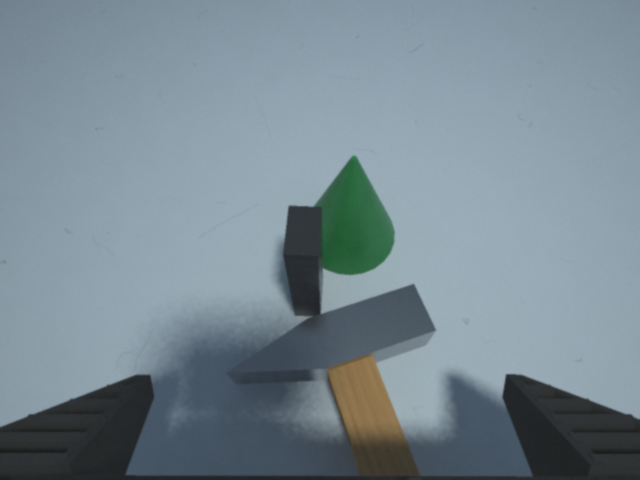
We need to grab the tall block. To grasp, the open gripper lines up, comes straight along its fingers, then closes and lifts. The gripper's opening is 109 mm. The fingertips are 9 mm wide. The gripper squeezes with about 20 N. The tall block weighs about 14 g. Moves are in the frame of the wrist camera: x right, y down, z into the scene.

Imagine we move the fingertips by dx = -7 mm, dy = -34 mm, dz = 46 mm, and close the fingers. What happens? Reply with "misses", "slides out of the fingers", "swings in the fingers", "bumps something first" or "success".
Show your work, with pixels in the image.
Open fingertips: (176, 267) and (439, 266)
Their height above the table: 35 mm
Way in: clear.
The fingers overlap it by 15 mm from their tips.
Width at the pads: 12 mm
Once gripped, the pads press on it head-on.
Weight: about 14 g
Center of mass: (306, 267)
The pads can hold that.
Answer: success

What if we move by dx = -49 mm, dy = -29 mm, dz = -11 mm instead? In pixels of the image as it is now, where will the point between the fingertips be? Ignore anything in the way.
(156, 297)

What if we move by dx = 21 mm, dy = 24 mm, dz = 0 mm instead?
(394, 464)

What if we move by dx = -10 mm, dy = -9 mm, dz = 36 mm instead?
(300, 333)

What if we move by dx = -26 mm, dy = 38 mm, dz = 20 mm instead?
(252, 472)
